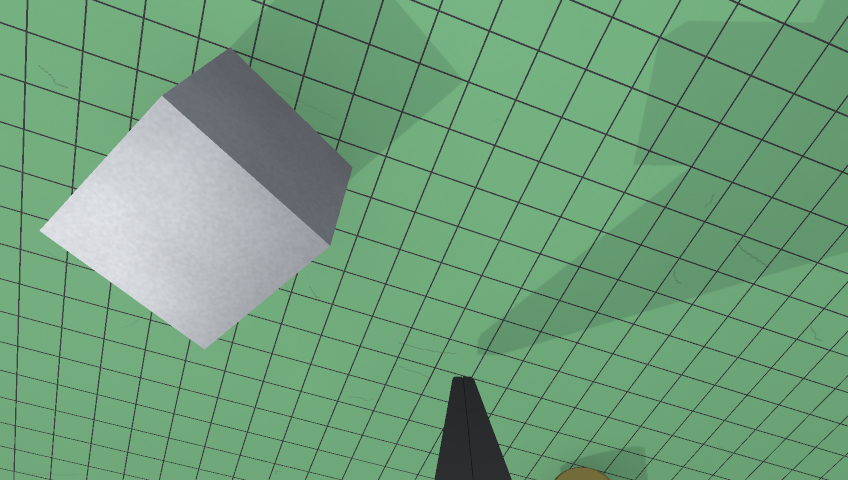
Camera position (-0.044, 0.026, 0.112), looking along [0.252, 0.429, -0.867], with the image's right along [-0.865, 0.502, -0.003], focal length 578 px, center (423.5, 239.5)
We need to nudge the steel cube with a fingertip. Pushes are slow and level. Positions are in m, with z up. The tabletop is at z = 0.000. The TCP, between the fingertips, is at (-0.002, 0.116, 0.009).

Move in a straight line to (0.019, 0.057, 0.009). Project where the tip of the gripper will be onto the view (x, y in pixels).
(235, 236)

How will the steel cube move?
It slides, and turns clockwise by about 25° (seen from above).
